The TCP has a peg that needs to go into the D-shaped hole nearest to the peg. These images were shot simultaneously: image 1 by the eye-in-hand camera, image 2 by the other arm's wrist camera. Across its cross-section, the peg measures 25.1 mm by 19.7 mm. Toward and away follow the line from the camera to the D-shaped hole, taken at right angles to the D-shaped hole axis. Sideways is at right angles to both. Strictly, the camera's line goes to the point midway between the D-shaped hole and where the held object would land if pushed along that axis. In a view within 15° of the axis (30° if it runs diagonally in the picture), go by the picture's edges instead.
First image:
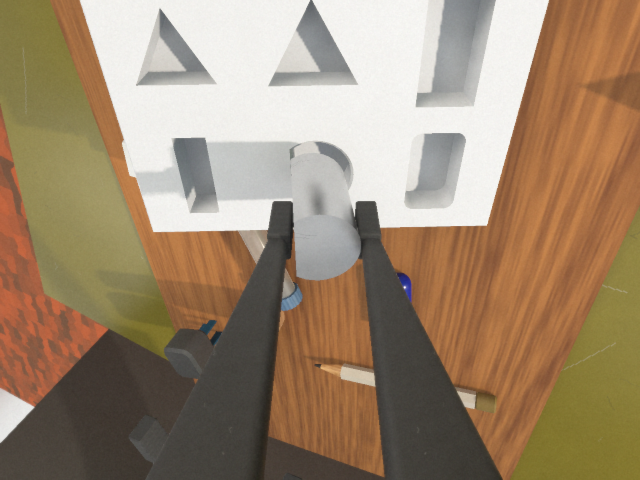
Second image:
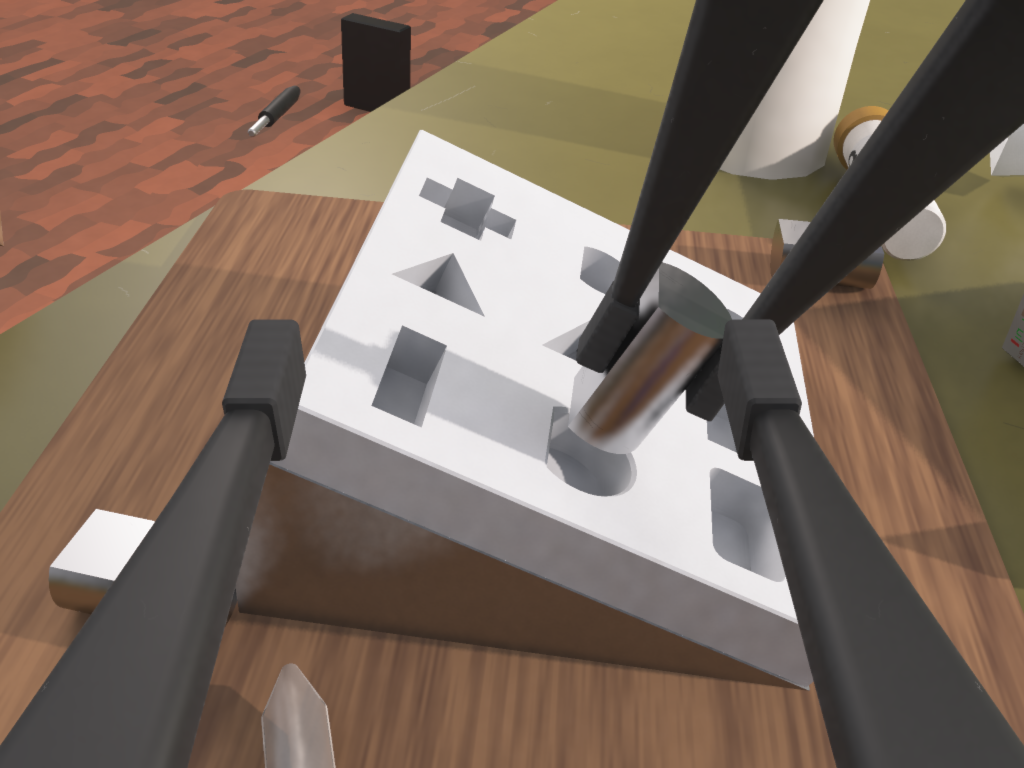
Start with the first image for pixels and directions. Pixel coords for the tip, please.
(311, 183)
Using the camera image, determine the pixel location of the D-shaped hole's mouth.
(315, 175)
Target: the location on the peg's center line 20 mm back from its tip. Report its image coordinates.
(315, 215)
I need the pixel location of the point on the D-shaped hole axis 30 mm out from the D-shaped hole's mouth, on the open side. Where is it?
(315, 222)
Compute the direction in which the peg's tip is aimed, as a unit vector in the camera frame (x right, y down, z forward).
[-0.09, -0.59, 0.80]
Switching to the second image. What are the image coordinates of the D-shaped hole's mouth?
(583, 450)
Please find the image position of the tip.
(596, 414)
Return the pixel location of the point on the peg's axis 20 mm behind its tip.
(642, 355)
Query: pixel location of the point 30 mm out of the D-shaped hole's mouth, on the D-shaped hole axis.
(643, 361)
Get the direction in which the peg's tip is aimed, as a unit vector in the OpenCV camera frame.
[-0.48, 0.69, 0.55]
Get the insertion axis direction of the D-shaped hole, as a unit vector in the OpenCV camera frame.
[-0.42, 0.71, 0.57]
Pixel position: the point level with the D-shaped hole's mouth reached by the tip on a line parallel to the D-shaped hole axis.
(578, 441)
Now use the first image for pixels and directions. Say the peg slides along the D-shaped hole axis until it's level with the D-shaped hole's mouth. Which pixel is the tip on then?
(311, 170)
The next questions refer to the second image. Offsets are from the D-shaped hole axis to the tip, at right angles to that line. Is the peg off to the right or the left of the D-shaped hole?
It's off to the left.
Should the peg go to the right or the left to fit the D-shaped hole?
It should go to the right.
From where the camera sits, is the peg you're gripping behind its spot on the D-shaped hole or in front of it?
Behind
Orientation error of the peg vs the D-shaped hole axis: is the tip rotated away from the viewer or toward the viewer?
Toward
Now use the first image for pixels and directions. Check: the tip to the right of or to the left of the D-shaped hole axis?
Left
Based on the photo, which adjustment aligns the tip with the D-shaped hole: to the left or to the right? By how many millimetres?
1.6 mm right
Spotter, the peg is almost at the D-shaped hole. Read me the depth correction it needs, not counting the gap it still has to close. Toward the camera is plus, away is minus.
-2.3 mm
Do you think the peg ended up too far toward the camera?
Yes
